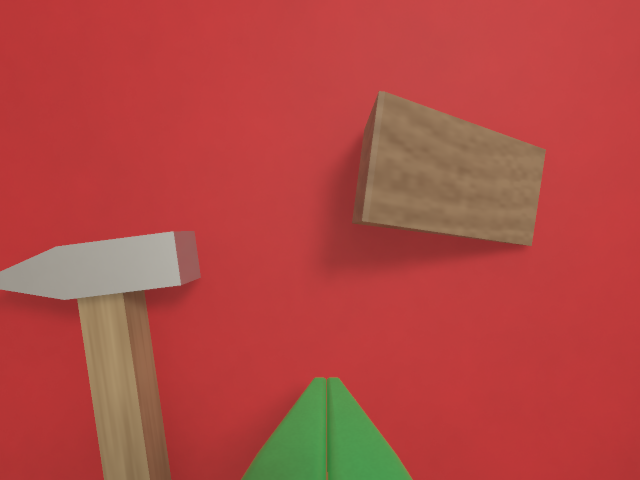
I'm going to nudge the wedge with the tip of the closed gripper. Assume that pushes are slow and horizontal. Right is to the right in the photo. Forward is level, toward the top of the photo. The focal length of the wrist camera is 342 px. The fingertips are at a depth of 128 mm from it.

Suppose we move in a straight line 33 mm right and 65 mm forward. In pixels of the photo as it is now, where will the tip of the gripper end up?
(417, 212)

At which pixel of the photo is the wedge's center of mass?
(430, 179)

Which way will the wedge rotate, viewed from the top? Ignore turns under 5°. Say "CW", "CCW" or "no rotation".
no rotation

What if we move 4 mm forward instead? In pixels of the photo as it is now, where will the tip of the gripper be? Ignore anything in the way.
(326, 376)

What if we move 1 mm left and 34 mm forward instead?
(323, 297)
